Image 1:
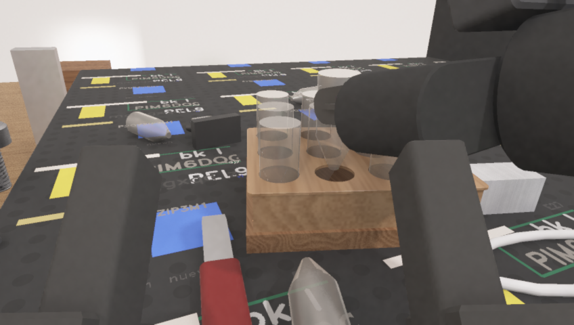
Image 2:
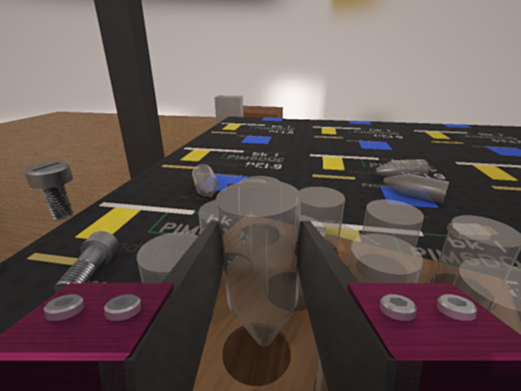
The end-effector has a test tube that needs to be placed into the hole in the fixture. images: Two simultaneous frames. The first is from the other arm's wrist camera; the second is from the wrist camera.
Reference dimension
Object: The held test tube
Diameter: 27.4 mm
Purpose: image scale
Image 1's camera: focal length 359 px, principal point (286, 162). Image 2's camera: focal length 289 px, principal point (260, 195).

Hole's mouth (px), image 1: (334, 172)
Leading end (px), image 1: (333, 168)
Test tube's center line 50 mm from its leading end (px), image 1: (337, 100)
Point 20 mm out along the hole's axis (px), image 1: (336, 146)
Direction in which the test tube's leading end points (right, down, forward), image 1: [0.00, 0.90, 0.43]
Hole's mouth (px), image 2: (256, 351)
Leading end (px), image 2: (264, 339)
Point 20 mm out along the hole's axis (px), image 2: (256, 316)
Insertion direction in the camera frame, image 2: [0.00, 0.90, 0.43]
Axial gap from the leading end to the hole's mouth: 0.8 mm
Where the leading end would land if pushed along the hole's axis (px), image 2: (264, 340)
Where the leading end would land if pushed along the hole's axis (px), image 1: (333, 169)
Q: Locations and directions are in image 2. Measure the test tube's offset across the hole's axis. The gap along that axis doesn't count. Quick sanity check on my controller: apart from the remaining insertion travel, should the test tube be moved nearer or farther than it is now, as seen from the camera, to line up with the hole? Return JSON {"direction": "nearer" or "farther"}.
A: {"direction": "nearer"}
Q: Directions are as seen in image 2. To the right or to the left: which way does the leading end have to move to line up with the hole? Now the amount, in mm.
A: Left, 3.3 mm
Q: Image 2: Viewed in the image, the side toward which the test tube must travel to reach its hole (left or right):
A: Left
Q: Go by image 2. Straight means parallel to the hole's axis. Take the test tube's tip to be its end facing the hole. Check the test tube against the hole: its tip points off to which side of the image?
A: Right
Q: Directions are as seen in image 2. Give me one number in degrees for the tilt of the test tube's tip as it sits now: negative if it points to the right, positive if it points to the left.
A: -2°
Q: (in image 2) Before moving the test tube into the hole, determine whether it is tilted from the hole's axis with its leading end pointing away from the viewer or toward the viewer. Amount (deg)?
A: 0°
